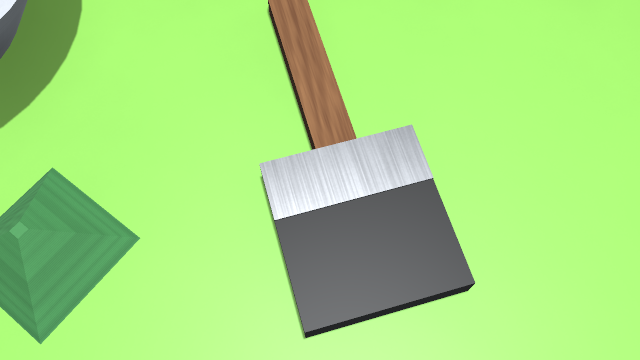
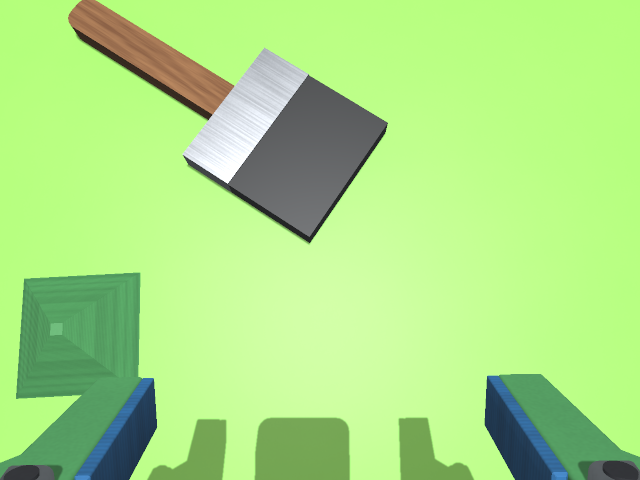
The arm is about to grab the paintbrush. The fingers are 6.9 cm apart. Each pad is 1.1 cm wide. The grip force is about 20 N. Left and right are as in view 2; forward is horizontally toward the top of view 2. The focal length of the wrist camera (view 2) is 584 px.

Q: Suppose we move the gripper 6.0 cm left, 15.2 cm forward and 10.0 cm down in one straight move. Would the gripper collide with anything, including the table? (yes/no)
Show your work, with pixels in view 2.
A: Path of the gripper's tip: [320, 401] to [184, 35]
Height above the table: 13.9 cm to 3.9 cm
Nothing is in the way.
Answer: no

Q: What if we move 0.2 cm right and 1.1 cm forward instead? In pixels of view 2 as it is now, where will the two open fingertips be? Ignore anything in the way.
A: [167, 348] and [489, 345]

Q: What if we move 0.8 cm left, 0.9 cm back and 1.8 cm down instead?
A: [141, 441] and [433, 439]

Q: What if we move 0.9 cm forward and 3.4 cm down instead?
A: [192, 363] and [447, 361]

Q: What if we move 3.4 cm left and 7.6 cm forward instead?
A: [37, 75] and [323, 72]

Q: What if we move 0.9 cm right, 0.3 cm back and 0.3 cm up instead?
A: [196, 417] and [534, 414]

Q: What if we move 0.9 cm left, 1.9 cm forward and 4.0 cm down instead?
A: [169, 328] and [411, 326]

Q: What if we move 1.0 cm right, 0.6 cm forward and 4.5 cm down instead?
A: [237, 375] and [477, 373]
